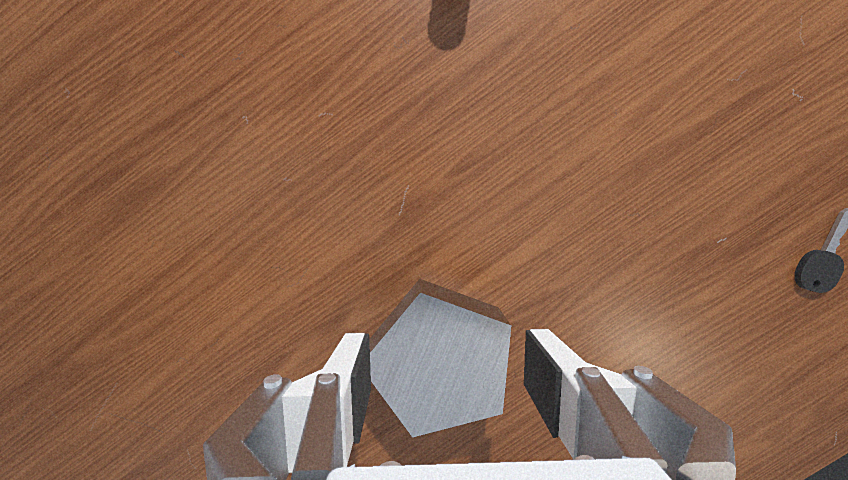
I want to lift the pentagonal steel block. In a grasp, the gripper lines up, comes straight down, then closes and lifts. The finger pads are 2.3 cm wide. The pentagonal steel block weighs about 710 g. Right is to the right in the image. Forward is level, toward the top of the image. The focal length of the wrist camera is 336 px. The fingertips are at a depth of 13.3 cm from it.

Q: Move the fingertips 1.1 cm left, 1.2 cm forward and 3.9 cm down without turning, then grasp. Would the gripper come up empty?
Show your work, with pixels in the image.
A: Open fingertips: (357, 298) and (478, 296)
Their height above the table: 1.3 cm
Way in: a finger hits the pentagonal steel block at (483, 327).
Answer: Yes.

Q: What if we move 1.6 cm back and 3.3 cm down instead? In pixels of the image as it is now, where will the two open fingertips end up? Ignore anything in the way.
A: (379, 357) and (501, 354)

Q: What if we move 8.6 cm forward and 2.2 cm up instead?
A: (352, 120) and (562, 119)

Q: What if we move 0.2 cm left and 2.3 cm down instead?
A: (372, 335) and (503, 333)

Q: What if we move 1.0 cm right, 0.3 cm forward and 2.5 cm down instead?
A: (398, 327) and (528, 324)
